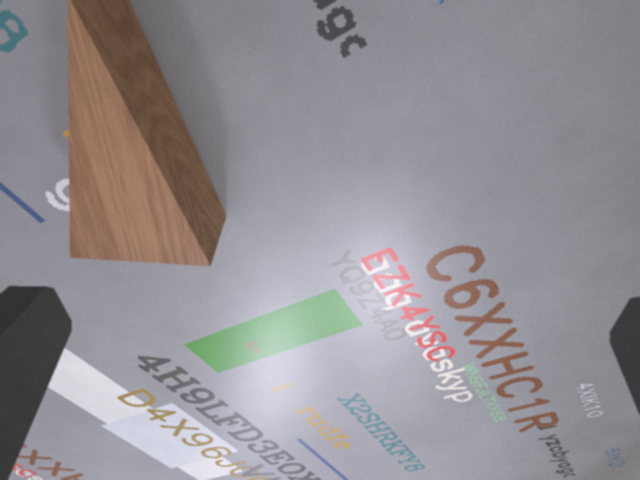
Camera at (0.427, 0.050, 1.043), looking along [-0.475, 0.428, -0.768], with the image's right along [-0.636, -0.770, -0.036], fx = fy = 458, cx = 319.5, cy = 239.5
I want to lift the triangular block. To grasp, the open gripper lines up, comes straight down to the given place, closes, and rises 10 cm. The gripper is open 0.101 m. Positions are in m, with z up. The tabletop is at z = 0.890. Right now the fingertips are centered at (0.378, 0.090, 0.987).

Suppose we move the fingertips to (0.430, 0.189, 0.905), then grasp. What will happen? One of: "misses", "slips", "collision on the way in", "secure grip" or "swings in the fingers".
collision on the way in

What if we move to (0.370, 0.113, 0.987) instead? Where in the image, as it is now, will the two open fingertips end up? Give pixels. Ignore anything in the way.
(38, 367) and (515, 379)

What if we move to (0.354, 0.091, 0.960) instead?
(194, 276) and (595, 282)

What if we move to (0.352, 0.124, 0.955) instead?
(130, 316) and (474, 323)

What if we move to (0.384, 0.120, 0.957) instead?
(34, 252) and (429, 258)
